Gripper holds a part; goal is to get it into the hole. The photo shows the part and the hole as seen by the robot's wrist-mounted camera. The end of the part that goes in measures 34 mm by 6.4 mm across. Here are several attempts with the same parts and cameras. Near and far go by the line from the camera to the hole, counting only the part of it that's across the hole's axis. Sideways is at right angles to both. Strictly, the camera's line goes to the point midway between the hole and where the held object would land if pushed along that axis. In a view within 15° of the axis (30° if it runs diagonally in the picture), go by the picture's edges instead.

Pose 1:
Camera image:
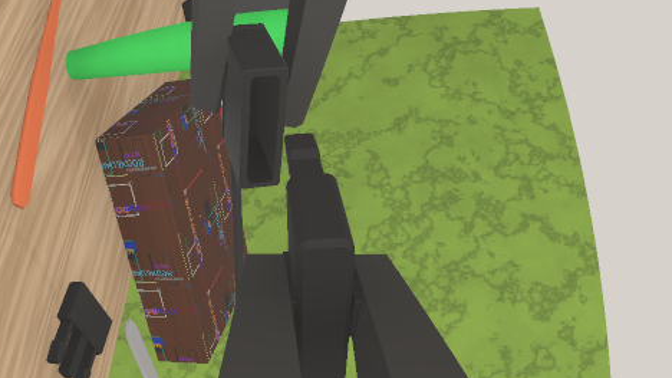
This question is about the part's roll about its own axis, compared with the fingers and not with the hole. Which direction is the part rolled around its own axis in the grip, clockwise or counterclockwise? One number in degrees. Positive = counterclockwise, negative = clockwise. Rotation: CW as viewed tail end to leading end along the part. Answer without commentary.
5
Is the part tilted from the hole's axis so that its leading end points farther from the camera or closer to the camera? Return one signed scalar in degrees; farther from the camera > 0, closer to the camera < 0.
13
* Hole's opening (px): (263, 132)
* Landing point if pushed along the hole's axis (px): (266, 113)
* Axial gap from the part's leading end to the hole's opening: 32.7 mm

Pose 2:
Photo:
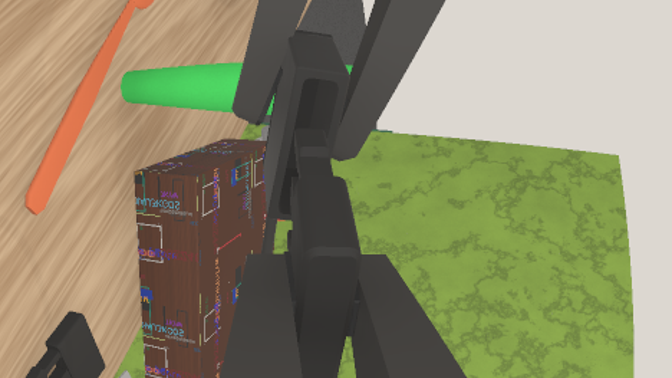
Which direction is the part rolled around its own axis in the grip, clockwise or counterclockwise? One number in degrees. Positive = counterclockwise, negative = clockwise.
0
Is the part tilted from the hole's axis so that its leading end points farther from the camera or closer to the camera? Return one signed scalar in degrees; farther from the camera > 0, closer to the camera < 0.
-2
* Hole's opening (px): (307, 151)
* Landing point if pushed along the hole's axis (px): (302, 175)
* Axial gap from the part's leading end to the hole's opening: 5.6 mm

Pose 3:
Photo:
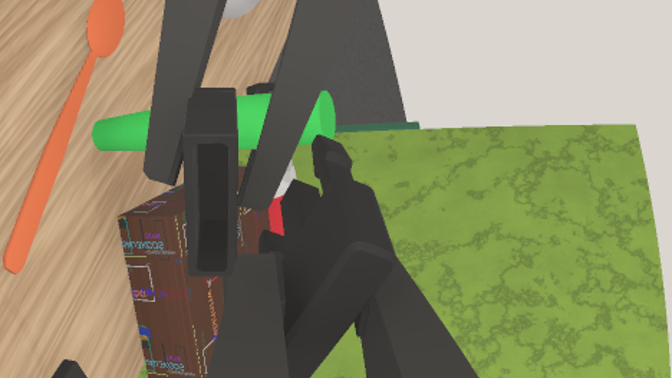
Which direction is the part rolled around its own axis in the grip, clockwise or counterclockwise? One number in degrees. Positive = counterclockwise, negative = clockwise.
-23
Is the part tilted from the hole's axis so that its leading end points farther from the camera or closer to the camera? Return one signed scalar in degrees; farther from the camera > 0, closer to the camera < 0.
0
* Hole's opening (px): (211, 211)
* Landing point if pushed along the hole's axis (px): (298, 192)
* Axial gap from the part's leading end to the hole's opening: 0.4 mm

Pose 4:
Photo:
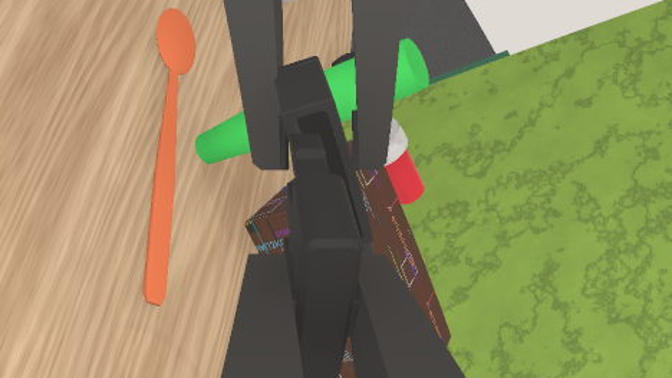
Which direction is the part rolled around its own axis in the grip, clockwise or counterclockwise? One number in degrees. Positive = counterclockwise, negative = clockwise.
0
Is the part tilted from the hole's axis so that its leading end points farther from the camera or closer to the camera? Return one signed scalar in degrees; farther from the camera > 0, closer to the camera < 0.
0
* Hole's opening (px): (330, 182)
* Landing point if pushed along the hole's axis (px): (300, 193)
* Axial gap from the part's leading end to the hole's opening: 0.2 mm

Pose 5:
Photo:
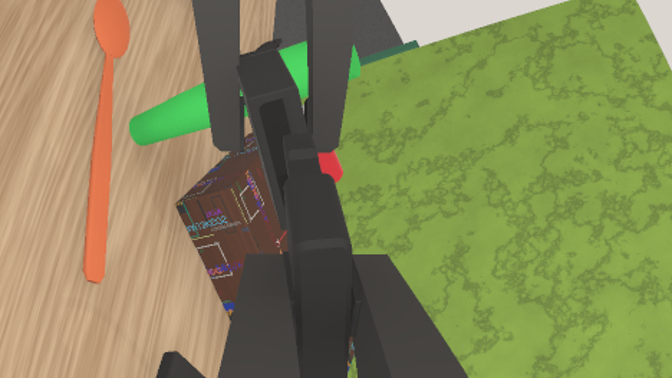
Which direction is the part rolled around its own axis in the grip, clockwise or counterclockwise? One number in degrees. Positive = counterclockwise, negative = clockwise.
6
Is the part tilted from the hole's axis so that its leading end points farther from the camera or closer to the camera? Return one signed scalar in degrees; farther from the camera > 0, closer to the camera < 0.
4
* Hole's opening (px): (289, 163)
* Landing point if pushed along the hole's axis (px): (289, 164)
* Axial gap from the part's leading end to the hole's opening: 12.9 mm

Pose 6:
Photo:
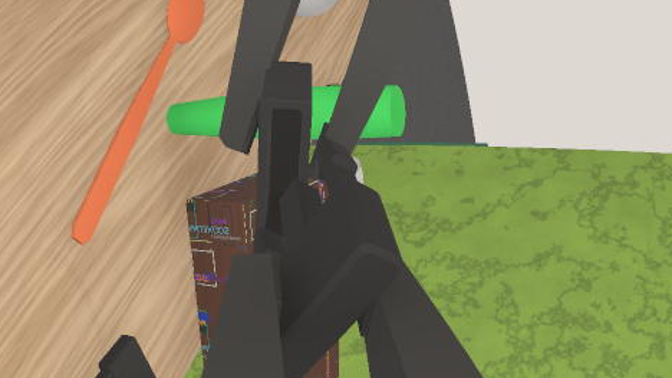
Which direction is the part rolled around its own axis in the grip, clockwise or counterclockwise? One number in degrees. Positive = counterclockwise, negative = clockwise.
-29
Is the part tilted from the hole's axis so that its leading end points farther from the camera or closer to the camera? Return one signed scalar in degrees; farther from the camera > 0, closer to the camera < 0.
-1
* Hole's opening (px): (282, 177)
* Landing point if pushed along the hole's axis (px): (299, 174)
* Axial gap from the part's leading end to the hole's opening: 8.9 mm

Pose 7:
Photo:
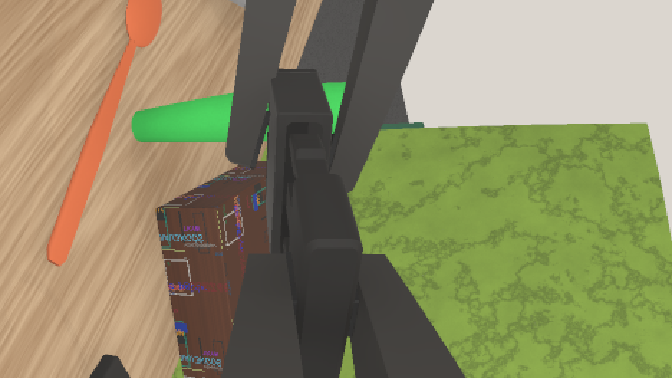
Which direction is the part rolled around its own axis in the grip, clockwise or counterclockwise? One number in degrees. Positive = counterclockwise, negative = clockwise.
0
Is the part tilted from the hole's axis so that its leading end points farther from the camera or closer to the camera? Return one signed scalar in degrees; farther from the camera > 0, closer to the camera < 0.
0
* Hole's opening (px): (300, 193)
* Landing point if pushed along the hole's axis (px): (300, 193)
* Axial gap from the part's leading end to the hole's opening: 0.4 mm

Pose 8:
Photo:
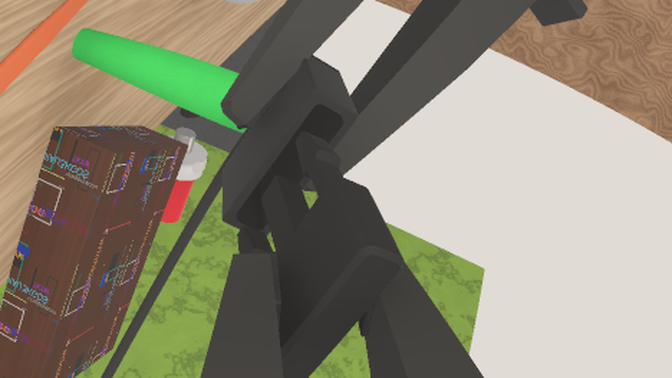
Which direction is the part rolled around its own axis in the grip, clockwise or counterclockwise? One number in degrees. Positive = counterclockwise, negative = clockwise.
-27
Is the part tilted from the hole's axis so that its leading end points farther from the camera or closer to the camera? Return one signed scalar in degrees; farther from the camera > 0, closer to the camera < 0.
-3
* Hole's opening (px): (287, 171)
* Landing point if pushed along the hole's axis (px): (278, 181)
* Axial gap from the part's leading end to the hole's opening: 3.6 mm
